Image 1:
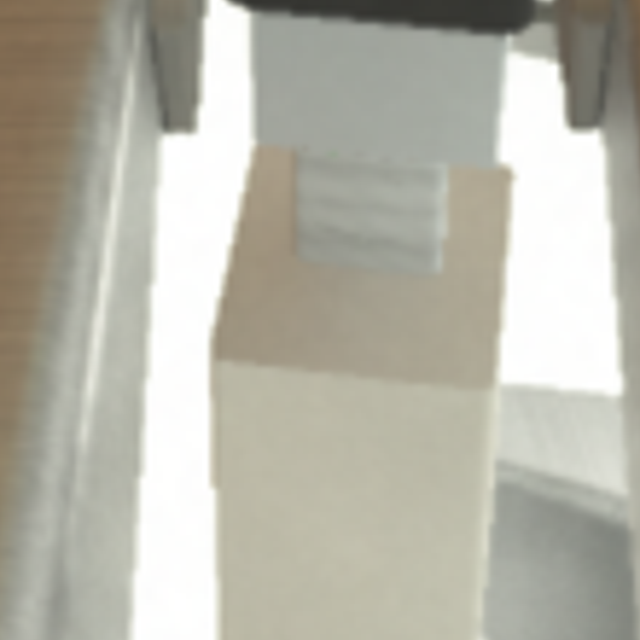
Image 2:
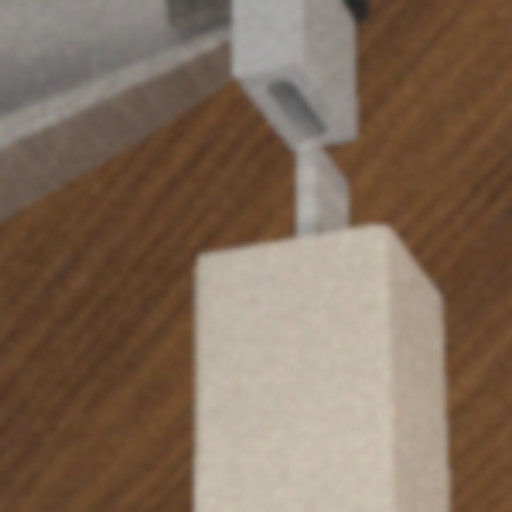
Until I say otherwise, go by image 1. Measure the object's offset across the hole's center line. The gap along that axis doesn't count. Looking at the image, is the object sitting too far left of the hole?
Yes
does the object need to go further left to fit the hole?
no
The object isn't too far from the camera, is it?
Yes, it is.
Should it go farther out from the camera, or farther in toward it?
Farther in toward the camera, 2 mm.
